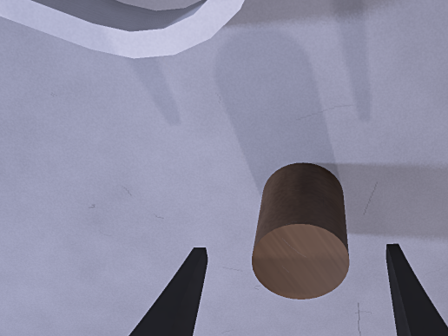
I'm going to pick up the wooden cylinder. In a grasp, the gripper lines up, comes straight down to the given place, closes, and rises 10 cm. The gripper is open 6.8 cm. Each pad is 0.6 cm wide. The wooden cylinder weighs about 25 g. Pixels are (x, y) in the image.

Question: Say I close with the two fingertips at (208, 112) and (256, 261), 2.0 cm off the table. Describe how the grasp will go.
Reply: A finger catches its edge, and pushes it aside.
